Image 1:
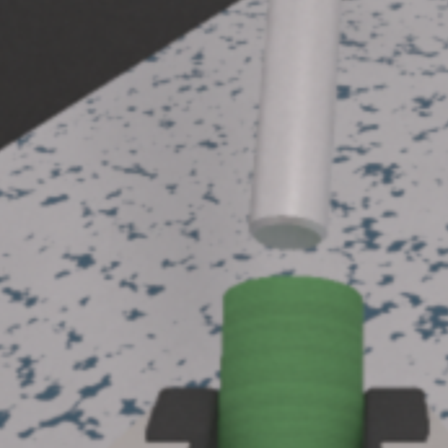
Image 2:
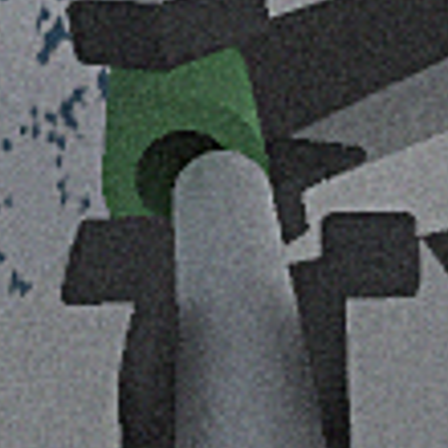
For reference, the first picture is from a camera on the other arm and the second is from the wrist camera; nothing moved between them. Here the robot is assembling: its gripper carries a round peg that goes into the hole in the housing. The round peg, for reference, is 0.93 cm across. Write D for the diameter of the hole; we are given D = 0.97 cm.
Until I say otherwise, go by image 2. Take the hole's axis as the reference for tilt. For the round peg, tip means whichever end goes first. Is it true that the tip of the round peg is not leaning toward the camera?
Yes
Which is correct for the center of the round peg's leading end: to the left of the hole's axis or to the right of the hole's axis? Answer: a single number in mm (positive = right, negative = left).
3
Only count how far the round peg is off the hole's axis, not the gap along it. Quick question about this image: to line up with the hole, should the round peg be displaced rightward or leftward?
It should be displaced leftward.
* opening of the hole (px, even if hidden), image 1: (293, 300)
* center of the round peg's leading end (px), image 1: (287, 237)
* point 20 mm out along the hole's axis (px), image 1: (295, 145)
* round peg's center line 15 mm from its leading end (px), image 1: (296, 122)
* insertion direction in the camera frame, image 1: [0.00, 0.92, -0.38]
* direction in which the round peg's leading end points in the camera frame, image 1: [-0.05, 0.92, -0.38]
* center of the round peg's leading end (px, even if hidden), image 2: (221, 197)
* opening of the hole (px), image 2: (185, 178)
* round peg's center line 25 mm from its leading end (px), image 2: (230, 274)
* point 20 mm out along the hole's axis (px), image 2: (189, 244)
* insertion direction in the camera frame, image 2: [-0.08, -0.20, 0.98]
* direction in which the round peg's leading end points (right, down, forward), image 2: [-0.07, -0.15, 0.99]
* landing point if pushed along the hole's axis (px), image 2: (219, 177)
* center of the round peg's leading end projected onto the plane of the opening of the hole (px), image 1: (286, 290)
